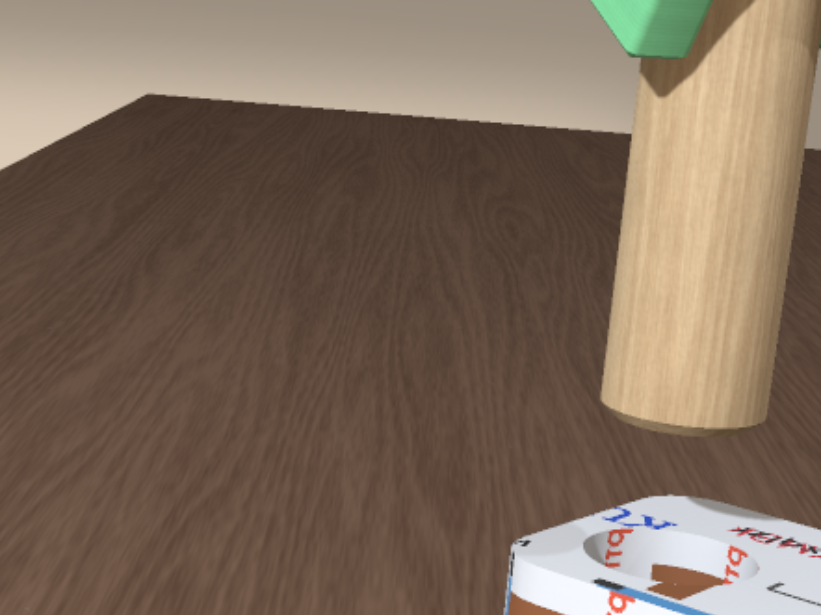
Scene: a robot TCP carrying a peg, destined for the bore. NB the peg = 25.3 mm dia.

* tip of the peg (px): (681, 418)
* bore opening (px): (670, 555)
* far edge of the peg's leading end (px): (683, 403)
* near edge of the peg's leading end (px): (679, 434)
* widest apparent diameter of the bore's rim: 177 px
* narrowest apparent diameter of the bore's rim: 52 px
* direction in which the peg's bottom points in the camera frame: [-0.08, 0.96, 0.26]
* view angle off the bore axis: 73°
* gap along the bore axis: 19.9 mm
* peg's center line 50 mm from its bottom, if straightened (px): (724, 91)
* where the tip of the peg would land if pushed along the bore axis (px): (665, 541)
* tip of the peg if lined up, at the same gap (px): (686, 430)

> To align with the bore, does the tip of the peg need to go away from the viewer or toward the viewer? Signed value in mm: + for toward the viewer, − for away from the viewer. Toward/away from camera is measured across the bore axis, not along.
7.3

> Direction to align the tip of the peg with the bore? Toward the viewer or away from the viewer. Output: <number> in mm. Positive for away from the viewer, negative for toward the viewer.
-7.3

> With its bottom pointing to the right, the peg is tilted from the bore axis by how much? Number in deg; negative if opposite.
0

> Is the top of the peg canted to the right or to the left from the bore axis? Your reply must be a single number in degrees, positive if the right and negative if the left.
0
